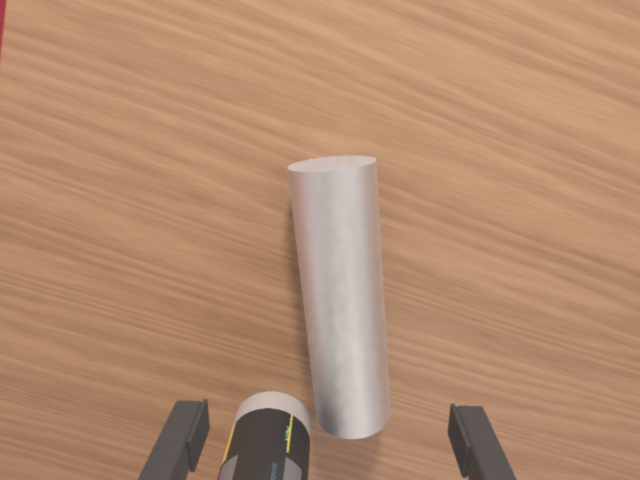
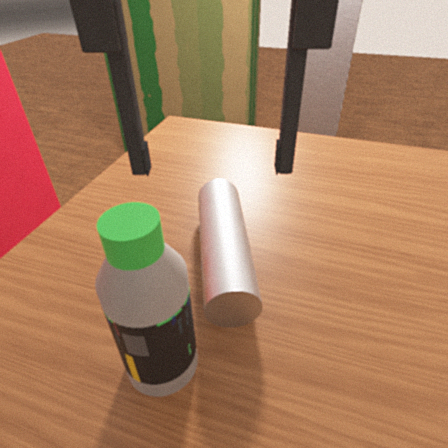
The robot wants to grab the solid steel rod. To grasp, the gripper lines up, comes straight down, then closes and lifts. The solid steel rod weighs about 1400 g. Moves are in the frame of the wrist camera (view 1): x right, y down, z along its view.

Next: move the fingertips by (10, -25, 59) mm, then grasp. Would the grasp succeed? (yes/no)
no

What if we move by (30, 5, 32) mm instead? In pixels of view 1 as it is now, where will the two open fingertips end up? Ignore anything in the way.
(298, 396) and (499, 400)

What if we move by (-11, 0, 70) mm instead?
(221, 361) and (388, 364)
